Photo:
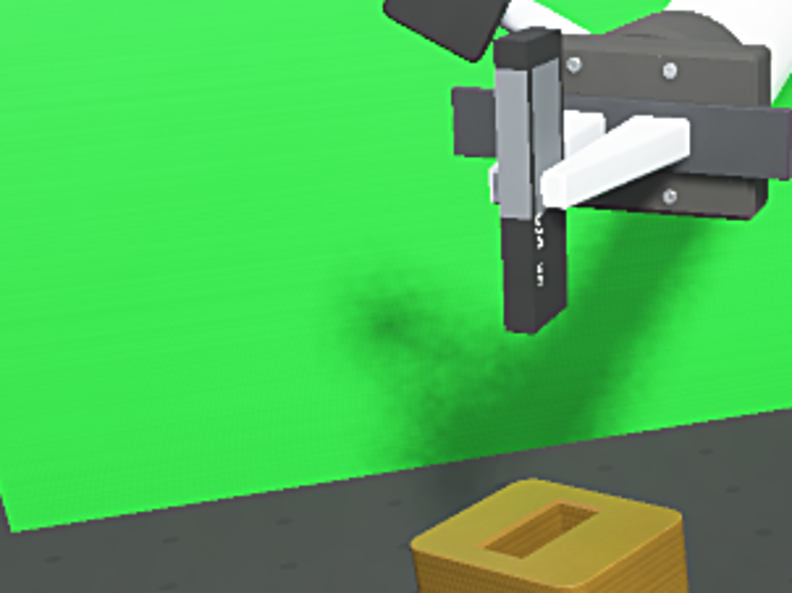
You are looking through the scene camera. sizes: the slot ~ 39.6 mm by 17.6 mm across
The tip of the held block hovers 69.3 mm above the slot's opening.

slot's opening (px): (541, 526)
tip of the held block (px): (537, 319)
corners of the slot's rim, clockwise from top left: (479, 545), (558, 499), (600, 508), (522, 556)
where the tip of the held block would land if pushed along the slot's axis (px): (562, 523)
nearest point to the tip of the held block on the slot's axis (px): (514, 321)
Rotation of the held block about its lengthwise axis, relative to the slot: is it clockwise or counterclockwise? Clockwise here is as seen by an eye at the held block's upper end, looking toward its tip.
counterclockwise
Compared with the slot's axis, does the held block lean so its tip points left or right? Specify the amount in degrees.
5 degrees left
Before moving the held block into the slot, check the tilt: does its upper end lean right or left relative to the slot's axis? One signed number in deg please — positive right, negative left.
5
